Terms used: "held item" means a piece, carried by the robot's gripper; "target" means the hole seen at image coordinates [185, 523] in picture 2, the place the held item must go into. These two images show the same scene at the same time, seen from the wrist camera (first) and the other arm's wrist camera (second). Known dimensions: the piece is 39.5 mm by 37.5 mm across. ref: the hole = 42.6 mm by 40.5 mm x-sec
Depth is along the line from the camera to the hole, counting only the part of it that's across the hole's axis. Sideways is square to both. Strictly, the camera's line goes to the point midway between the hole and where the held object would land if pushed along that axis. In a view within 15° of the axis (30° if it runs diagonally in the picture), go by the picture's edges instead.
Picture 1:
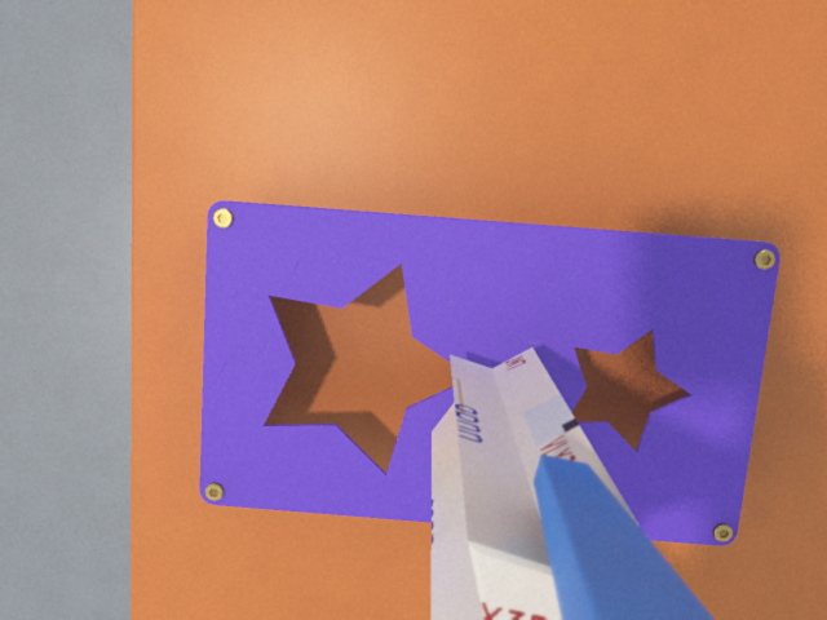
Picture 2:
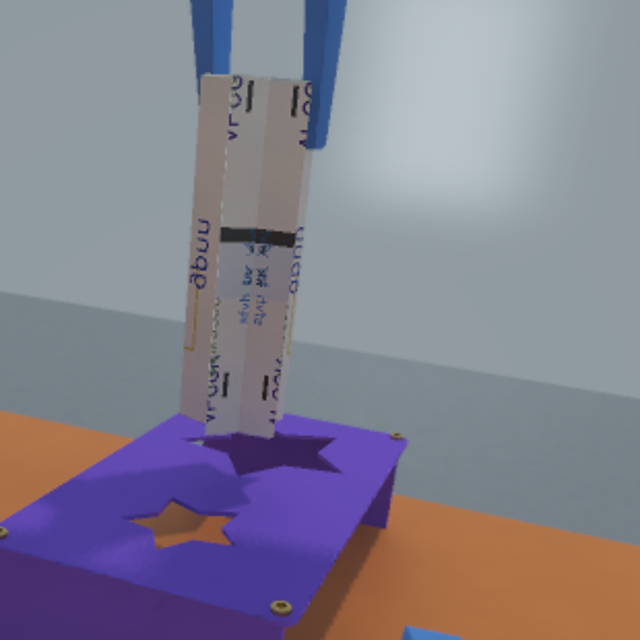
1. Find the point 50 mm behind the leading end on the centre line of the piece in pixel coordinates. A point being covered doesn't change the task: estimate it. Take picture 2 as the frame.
x=245, y=287
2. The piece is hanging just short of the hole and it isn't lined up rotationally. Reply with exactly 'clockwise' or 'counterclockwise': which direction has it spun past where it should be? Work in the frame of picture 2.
clockwise
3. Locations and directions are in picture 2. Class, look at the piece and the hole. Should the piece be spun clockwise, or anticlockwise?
anticlockwise
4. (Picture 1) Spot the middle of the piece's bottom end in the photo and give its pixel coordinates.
x=495, y=404
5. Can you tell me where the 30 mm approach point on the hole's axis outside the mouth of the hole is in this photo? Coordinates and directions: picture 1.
x=650, y=419
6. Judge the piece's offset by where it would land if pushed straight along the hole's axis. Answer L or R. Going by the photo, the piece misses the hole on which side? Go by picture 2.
R
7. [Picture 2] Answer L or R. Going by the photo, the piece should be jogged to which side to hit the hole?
L
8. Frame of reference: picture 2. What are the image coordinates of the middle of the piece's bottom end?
x=233, y=423
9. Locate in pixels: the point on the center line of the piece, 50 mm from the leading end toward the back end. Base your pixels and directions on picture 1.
x=513, y=469
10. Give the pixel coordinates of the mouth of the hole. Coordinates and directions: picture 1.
x=624, y=390
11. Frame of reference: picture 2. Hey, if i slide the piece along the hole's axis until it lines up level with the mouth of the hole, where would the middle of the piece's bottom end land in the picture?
x=228, y=479
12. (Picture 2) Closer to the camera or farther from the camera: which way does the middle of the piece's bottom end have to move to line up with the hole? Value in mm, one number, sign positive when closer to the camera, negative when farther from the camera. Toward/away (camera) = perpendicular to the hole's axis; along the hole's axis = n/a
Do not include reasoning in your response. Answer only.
42
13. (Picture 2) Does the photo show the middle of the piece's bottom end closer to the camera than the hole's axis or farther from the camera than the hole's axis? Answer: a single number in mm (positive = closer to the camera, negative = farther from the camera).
-42
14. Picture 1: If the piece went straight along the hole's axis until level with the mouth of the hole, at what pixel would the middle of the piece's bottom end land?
x=489, y=384
